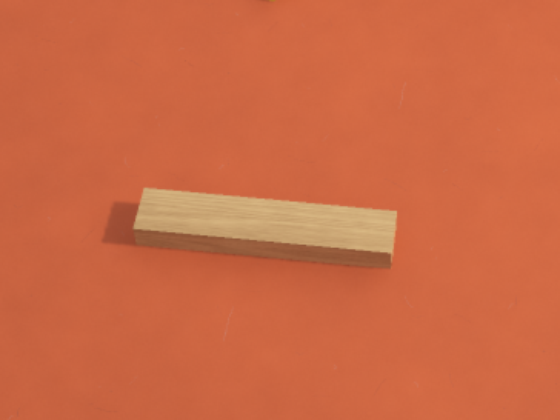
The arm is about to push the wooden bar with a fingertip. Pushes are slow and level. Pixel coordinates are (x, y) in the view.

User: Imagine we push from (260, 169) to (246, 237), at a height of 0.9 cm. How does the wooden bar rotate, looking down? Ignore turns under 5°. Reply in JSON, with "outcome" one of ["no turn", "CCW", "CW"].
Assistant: {"outcome": "CCW"}
